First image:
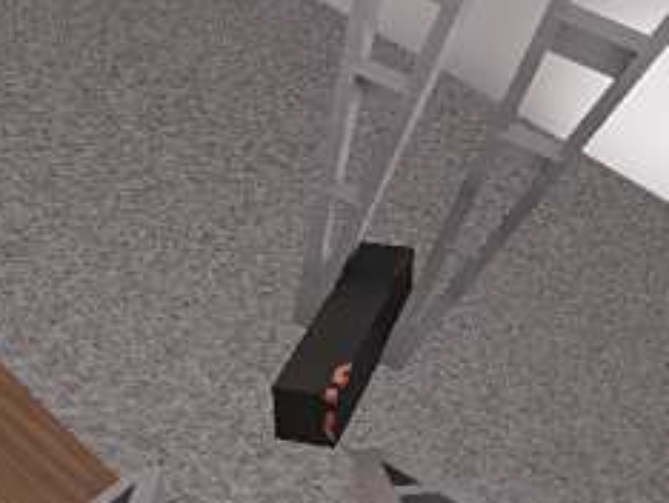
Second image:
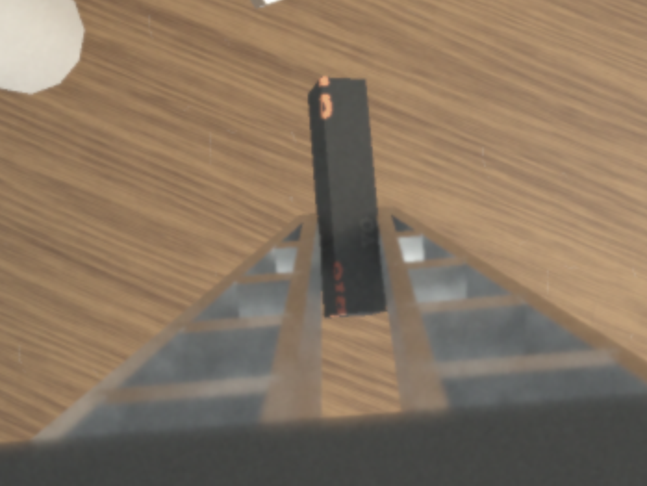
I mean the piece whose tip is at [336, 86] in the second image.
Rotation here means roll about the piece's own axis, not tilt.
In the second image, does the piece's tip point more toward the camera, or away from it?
Away
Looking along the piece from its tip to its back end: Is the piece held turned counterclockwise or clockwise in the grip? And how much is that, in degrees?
21° counterclockwise
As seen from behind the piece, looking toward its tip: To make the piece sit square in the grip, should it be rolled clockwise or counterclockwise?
Counterclockwise
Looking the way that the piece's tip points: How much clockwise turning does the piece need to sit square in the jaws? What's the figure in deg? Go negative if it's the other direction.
-21
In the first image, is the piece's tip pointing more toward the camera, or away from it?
Toward
